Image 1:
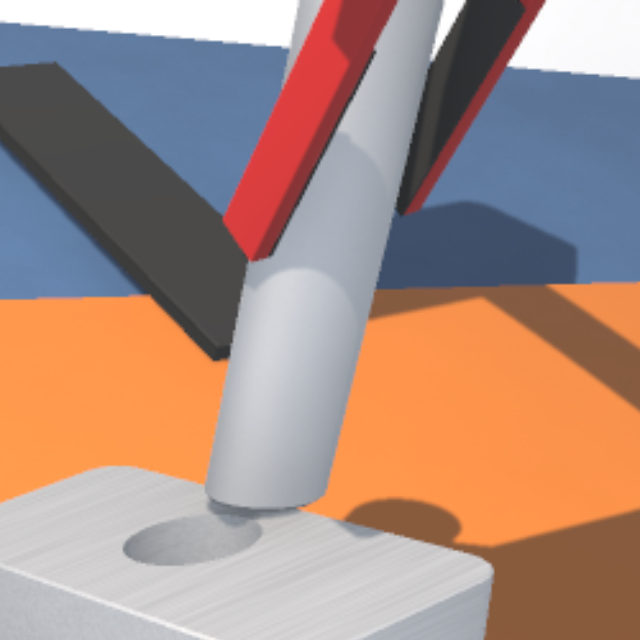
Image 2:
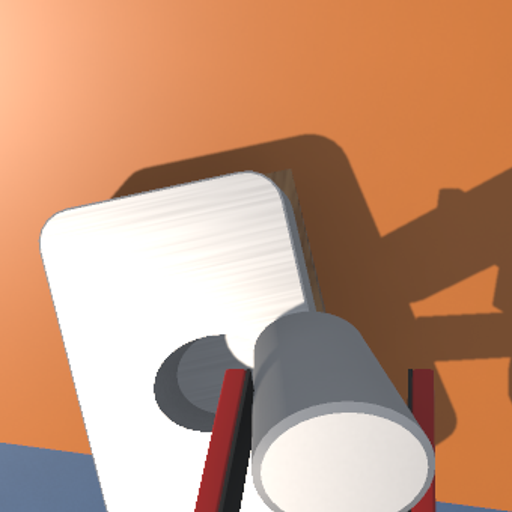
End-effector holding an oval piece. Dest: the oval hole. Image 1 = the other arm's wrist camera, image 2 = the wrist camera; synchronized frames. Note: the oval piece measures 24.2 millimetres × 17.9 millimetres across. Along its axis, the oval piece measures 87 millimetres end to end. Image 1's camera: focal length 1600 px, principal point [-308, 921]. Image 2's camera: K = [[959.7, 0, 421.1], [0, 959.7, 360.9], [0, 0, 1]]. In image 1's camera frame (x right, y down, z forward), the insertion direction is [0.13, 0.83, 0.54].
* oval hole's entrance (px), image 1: [192, 539]
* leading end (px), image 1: [263, 495]
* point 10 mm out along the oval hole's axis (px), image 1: [194, 486]
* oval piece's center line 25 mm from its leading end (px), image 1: [293, 361]
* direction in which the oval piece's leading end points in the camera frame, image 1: [0.00, 0.81, 0.59]
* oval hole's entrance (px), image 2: [216, 383]
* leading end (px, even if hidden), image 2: [310, 351]
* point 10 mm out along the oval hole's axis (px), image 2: [209, 389]
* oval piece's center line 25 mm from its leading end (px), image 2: [316, 374]
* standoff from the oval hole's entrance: 1.5 mm
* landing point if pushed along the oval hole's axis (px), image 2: [310, 350]
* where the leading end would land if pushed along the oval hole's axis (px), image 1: [263, 503]

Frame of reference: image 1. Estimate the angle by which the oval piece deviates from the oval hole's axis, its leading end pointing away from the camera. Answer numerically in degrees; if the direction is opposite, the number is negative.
+1

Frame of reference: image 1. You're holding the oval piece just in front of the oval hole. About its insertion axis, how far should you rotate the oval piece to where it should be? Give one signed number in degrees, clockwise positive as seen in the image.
-12°

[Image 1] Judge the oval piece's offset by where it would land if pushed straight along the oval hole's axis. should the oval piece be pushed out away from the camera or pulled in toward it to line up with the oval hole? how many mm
pulled in toward the camera, 17.9 mm

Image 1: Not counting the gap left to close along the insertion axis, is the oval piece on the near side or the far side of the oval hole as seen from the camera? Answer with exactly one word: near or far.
far

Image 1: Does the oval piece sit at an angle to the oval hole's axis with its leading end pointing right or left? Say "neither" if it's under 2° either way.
left

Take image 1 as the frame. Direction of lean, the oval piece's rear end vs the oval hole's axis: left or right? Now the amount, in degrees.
8° right

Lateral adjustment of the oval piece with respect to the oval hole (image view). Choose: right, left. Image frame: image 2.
Left

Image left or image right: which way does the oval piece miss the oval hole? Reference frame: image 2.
Image right

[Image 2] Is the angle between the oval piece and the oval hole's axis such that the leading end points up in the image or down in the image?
up
